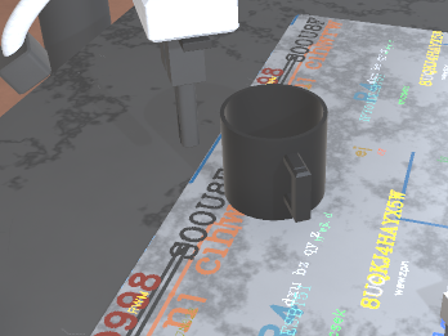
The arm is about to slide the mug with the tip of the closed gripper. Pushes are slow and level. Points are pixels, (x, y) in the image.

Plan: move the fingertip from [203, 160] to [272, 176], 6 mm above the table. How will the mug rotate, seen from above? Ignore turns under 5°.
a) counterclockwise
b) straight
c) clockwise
c
